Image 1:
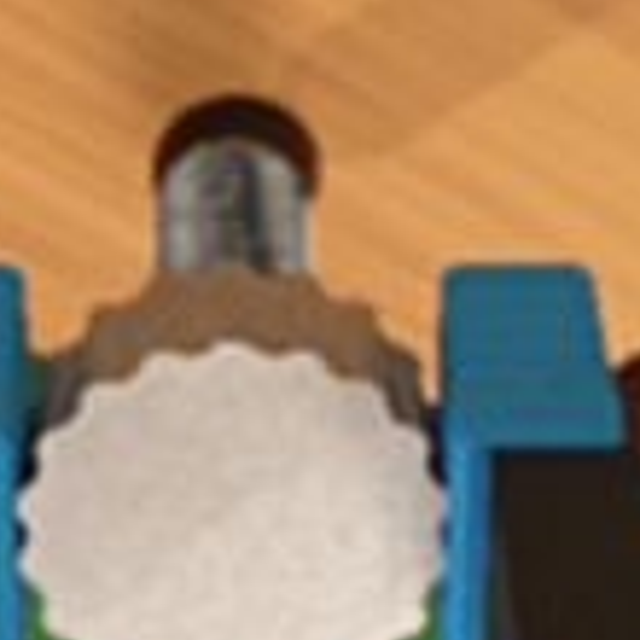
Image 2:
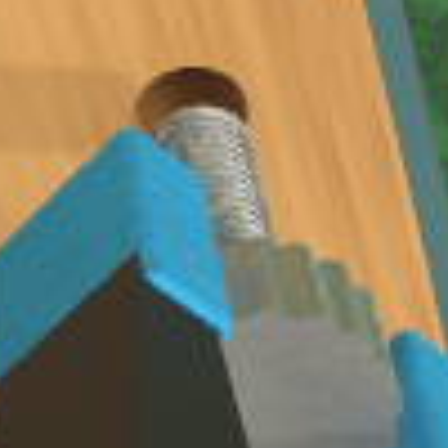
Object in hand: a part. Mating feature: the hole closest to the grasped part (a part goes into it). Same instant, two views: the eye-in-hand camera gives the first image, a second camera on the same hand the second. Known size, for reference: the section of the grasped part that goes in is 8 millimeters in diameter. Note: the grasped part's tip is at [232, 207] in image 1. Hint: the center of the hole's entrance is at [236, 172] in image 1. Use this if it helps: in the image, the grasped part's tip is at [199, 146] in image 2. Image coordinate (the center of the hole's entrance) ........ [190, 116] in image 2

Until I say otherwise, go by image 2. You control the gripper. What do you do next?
It's lined up and straight, so slide it straight in.
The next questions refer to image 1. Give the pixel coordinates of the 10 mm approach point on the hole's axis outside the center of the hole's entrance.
[236, 257]
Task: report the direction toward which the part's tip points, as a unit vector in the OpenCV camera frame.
[0.00, -0.47, 0.88]
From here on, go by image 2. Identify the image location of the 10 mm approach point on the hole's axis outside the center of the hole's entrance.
[205, 189]
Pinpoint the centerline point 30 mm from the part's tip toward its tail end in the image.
[250, 401]
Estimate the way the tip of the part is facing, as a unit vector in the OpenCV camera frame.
[-0.04, -0.63, 0.78]
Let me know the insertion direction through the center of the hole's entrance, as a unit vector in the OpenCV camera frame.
[-0.05, -0.63, 0.78]
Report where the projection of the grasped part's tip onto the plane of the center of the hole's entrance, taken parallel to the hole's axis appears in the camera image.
[193, 117]
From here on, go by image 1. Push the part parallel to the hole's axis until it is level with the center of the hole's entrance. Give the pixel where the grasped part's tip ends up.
[232, 173]
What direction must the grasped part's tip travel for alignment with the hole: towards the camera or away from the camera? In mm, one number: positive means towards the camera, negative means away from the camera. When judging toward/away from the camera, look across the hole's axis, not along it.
0.1
